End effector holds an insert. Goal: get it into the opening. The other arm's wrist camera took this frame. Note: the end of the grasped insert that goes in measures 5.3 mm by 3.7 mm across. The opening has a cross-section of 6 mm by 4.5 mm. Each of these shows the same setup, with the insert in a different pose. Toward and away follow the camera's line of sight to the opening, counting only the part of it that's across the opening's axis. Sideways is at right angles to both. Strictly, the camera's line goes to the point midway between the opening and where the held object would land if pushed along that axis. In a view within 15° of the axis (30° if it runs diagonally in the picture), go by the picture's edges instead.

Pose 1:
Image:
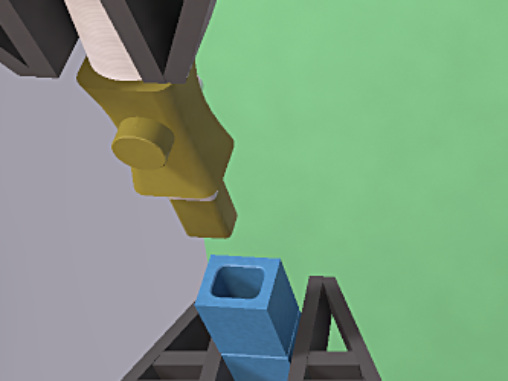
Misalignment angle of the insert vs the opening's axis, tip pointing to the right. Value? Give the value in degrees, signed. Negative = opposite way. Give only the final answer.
0
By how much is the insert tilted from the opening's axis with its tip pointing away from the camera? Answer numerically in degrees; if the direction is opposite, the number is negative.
0

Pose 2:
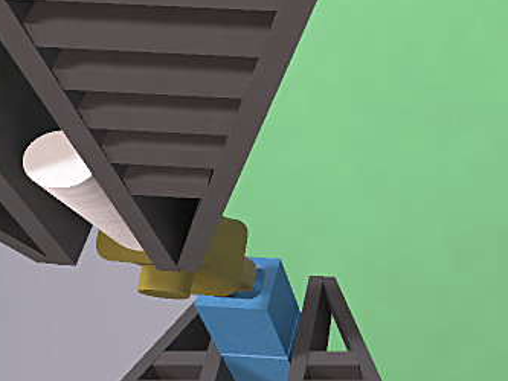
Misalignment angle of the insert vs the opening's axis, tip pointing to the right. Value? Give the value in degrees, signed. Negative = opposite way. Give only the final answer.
10
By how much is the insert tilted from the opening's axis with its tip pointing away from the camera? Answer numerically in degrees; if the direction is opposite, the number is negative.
18
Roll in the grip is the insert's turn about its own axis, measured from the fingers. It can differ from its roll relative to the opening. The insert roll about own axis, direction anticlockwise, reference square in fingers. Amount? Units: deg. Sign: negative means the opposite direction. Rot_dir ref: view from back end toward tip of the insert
0

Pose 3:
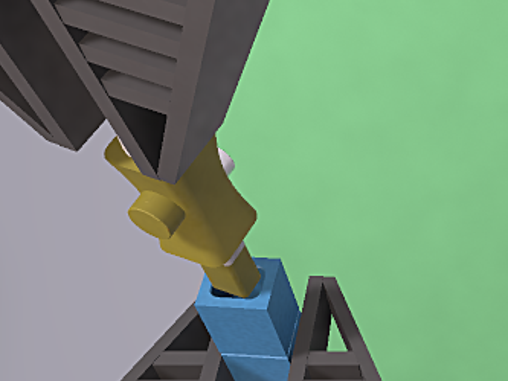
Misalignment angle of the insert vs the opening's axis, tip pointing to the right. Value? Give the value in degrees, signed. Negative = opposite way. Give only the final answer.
2
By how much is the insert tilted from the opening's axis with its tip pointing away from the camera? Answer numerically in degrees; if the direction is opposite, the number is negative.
-1
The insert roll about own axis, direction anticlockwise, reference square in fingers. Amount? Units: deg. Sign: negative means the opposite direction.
0

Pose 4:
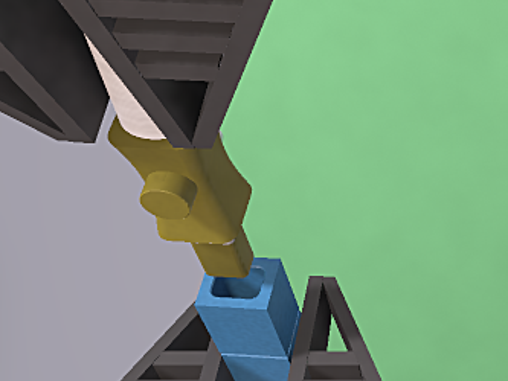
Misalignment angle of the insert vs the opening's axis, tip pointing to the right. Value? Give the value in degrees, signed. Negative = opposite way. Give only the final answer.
0
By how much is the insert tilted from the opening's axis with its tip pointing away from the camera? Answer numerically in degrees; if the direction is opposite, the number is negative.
0
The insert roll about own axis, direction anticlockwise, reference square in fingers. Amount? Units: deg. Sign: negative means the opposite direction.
0

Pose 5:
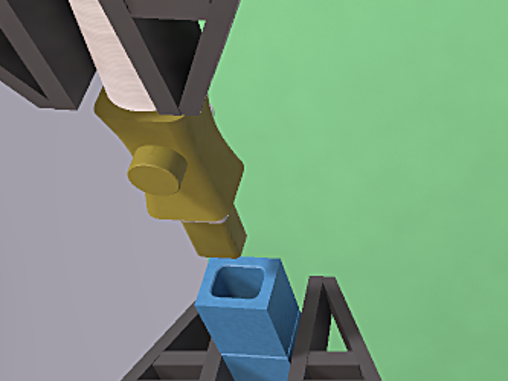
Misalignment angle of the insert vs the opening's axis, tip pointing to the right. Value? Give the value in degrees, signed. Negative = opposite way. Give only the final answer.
0
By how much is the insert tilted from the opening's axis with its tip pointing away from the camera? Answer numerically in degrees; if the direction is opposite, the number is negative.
0
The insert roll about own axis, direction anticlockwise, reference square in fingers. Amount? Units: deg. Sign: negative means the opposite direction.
0

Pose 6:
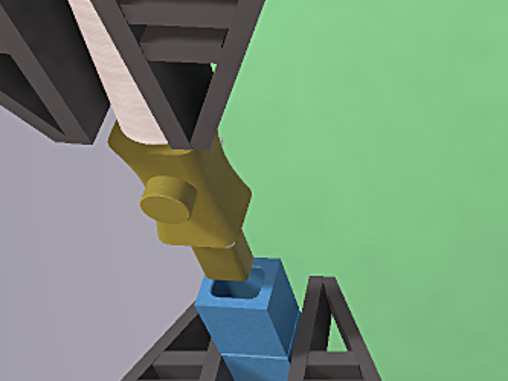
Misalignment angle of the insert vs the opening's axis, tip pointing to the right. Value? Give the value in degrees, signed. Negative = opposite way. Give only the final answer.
0
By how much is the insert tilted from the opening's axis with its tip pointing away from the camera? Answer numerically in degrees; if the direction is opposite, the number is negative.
0
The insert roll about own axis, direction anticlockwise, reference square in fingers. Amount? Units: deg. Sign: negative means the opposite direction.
0

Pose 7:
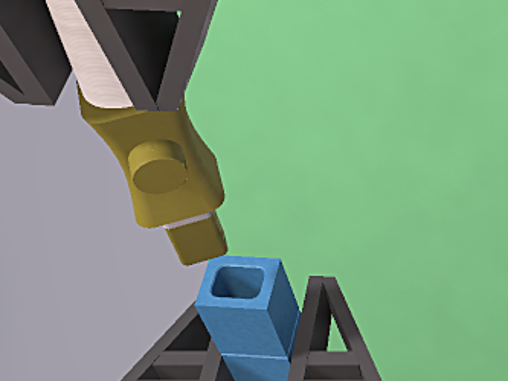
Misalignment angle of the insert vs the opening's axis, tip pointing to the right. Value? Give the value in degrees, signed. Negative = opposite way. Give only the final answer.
-1
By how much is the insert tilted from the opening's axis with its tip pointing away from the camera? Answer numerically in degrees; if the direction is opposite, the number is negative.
0
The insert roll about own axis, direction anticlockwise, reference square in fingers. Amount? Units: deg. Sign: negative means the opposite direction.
25

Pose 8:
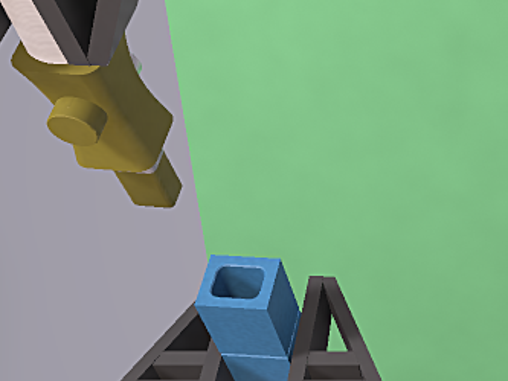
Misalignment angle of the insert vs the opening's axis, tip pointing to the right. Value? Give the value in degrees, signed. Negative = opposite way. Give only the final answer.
2
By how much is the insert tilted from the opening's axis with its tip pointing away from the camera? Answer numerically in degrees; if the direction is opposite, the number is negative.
2
